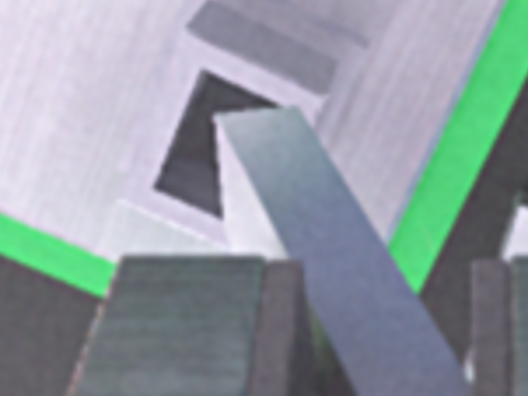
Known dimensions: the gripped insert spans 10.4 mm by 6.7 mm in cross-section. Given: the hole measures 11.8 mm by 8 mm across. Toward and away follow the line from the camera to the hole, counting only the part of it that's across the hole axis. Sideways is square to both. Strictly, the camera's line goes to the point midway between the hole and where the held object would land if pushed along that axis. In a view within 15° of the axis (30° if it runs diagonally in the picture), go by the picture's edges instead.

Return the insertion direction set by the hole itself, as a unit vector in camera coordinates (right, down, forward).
[-0.02, -0.44, 0.90]

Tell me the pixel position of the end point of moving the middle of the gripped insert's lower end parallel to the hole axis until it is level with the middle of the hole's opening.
(271, 143)

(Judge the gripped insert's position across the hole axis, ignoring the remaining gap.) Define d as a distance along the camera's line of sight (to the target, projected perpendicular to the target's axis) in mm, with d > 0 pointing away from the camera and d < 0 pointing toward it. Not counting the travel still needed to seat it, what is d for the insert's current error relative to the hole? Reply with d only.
-3

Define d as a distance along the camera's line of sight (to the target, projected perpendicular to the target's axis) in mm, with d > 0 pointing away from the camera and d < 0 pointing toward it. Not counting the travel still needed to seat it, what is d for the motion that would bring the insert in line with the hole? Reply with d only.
3

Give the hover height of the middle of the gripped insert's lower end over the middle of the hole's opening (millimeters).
8 mm

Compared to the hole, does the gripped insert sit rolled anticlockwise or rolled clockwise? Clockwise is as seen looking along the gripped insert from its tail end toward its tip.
anticlockwise

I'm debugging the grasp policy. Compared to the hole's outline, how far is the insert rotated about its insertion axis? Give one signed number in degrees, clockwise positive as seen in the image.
-26°

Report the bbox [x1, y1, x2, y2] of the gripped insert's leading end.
[215, 105, 303, 232]

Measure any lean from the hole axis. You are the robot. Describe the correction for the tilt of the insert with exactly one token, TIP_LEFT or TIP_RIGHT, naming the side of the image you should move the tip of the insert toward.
TIP_RIGHT

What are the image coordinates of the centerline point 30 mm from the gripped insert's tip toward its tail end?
(360, 356)

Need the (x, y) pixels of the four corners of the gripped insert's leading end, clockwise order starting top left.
(215, 114), (297, 105), (303, 222), (225, 232)

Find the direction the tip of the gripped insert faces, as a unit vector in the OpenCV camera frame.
[-0.34, -0.54, 0.77]

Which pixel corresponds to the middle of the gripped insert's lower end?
(260, 170)

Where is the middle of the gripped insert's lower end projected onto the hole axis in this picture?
(206, 175)
